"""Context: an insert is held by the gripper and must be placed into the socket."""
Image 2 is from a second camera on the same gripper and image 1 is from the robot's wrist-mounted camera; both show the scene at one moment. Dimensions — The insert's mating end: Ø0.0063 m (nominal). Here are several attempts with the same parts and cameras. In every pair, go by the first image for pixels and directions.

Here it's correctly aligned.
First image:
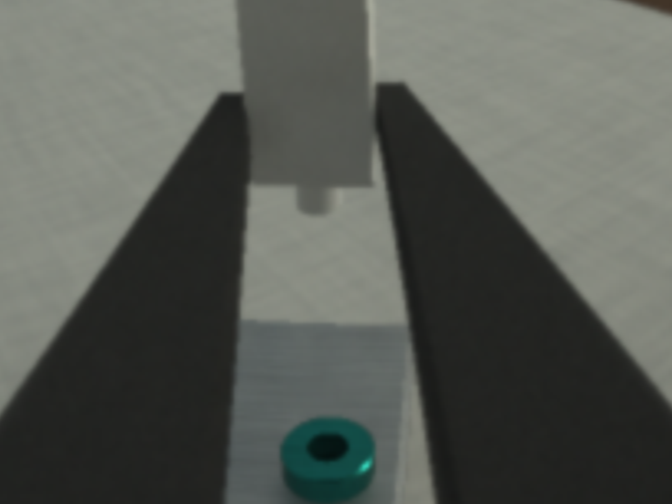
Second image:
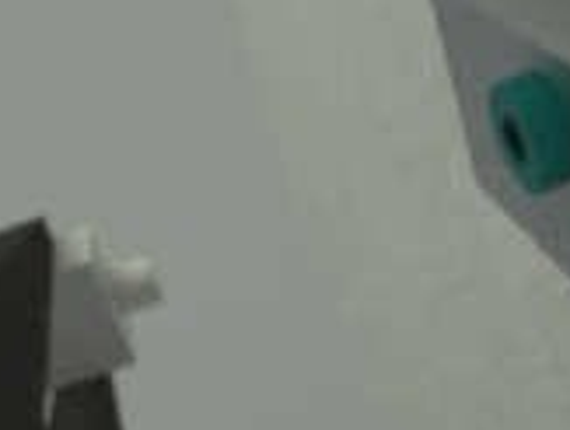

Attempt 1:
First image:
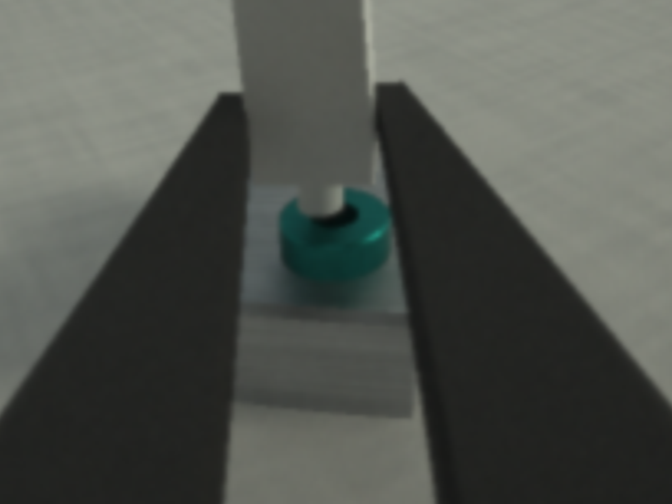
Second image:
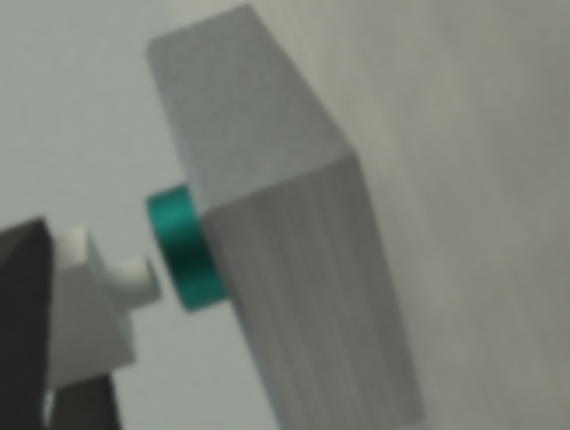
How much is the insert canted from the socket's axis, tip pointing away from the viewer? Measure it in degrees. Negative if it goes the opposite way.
-1
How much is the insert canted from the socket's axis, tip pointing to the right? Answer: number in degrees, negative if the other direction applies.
2
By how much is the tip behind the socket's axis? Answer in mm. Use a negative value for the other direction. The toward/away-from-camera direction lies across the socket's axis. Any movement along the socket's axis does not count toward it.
-0.9
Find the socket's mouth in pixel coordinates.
(334, 214)
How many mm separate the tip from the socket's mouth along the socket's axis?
2.4 mm

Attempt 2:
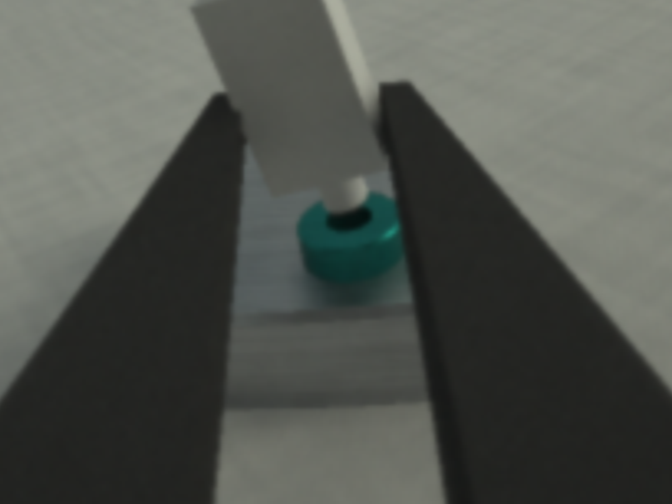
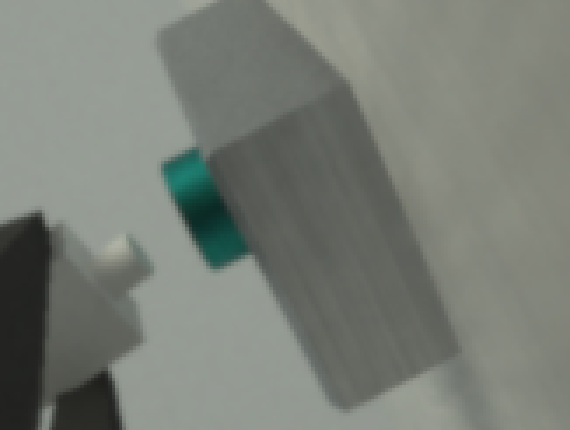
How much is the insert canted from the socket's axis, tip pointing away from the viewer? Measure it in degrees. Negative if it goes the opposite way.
-1
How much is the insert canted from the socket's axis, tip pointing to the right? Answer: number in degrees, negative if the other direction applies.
10
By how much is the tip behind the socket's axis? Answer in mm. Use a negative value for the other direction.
-5.6
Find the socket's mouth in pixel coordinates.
(348, 218)
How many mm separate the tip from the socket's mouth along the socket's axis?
6.9 mm

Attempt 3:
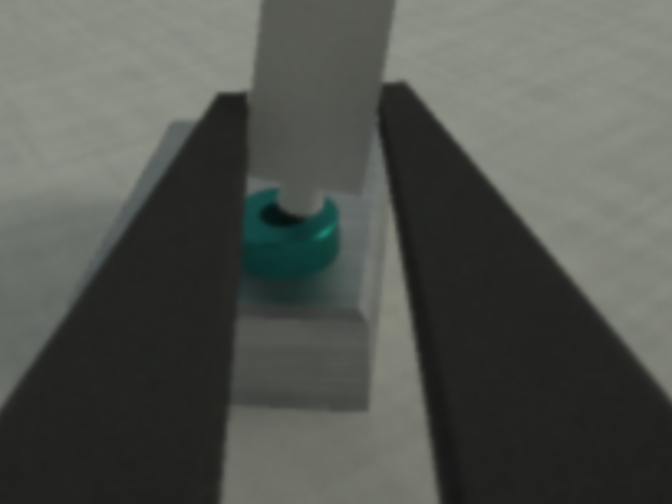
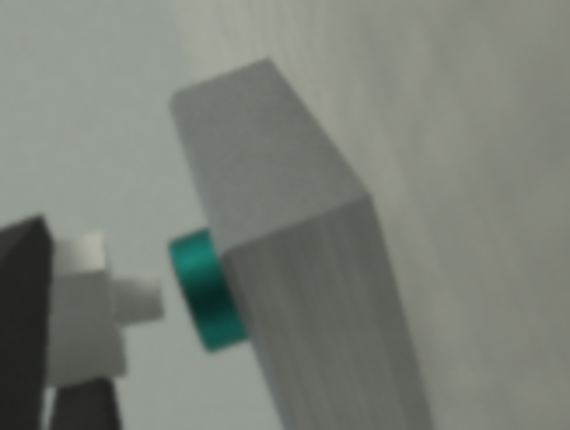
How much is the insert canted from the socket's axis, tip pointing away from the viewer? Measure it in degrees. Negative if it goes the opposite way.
1
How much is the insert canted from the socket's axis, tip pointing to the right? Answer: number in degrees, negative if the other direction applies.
-10
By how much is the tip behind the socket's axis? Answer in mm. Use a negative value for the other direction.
-2.3
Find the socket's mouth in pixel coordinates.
(283, 213)
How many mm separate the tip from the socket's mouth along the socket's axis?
2.9 mm

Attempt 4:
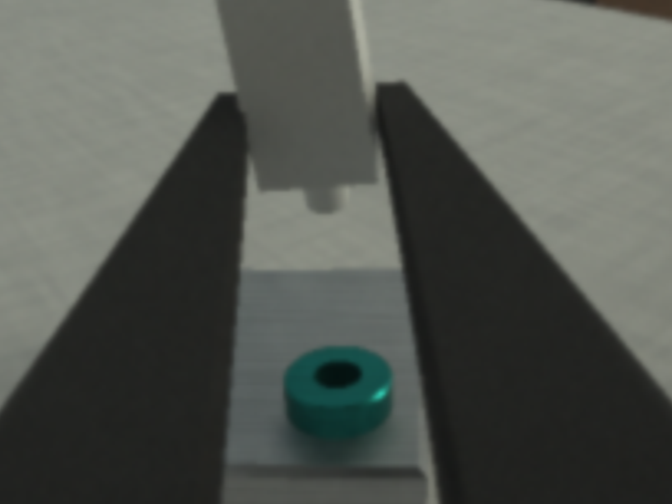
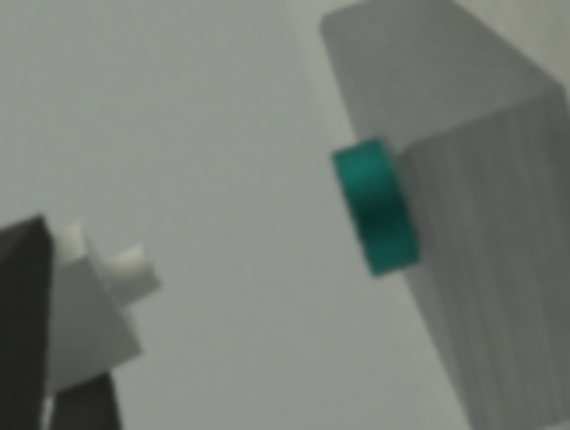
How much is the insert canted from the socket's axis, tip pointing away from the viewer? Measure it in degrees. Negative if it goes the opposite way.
9
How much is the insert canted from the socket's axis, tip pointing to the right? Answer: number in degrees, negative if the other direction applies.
6
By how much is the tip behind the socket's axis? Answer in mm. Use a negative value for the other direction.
6.5
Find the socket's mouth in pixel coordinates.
(337, 374)
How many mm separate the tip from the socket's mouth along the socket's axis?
25.9 mm

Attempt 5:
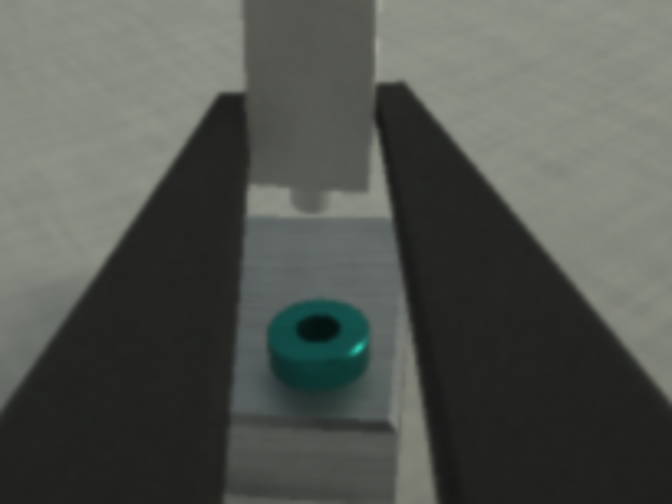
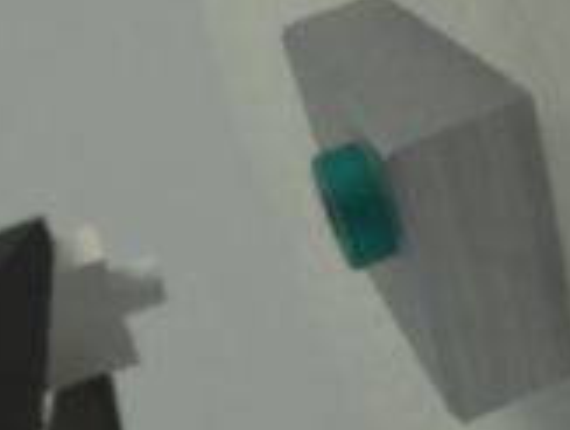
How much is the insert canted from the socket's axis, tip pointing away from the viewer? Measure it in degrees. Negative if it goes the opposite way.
6
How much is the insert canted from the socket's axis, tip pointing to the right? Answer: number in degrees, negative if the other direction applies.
-3
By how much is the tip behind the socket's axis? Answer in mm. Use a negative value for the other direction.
0.0
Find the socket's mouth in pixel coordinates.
(318, 328)
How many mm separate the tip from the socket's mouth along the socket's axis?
23.8 mm
